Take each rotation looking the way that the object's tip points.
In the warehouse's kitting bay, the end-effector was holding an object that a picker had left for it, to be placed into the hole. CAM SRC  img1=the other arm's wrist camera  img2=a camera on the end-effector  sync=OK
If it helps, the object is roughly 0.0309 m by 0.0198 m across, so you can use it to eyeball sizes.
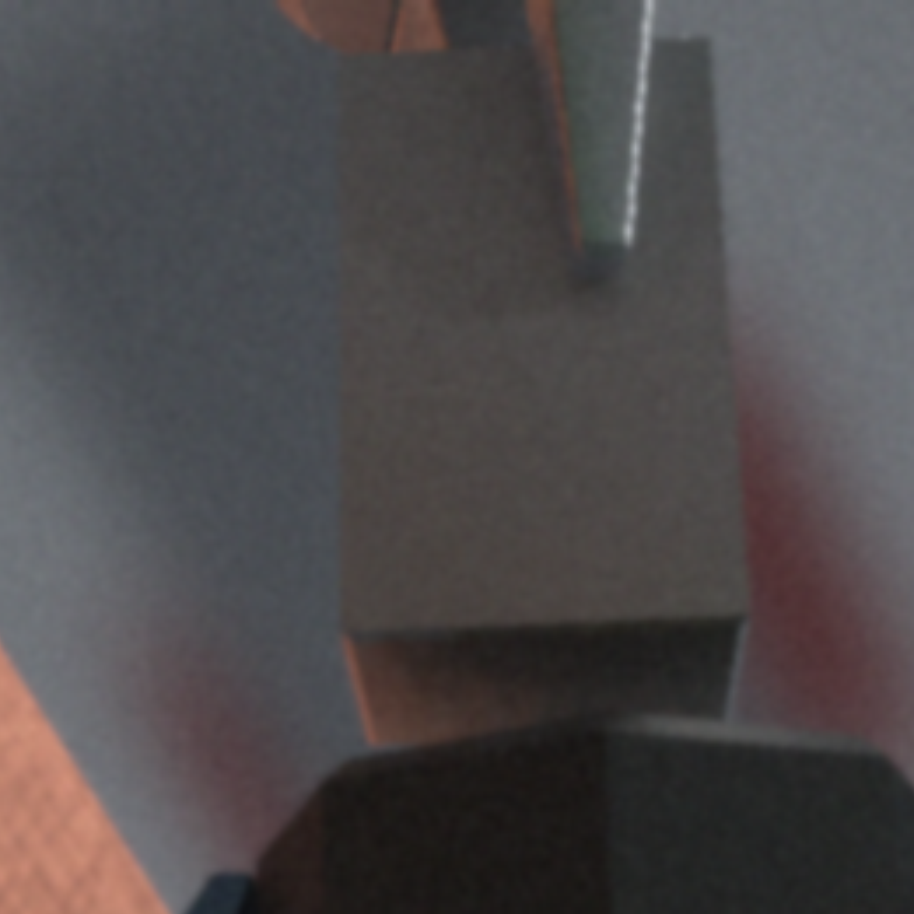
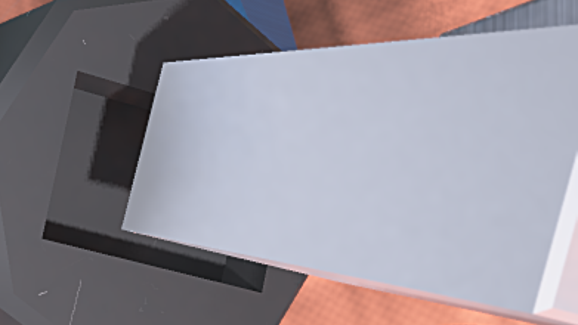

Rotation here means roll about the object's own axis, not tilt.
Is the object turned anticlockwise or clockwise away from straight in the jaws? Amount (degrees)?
14 deg clockwise
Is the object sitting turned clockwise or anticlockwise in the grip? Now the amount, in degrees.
14 deg clockwise
